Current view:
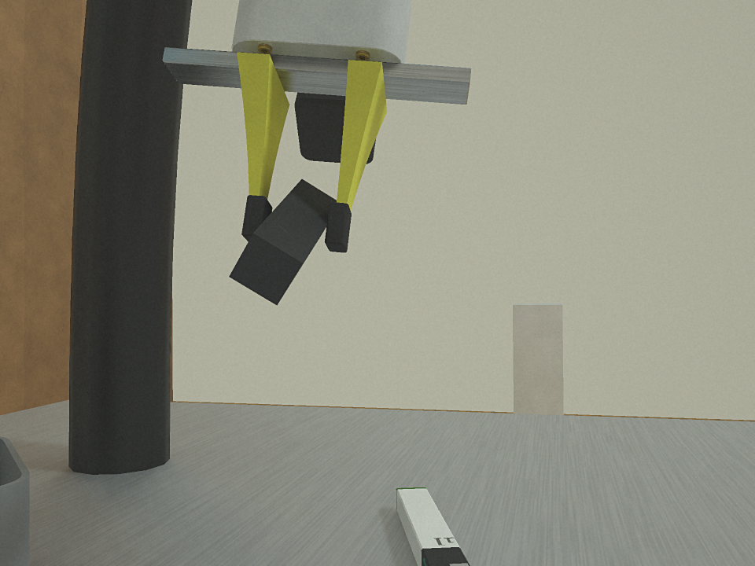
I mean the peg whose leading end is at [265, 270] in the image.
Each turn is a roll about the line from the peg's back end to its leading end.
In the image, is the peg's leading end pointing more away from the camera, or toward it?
Toward
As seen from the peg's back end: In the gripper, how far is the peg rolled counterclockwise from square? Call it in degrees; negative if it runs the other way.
28
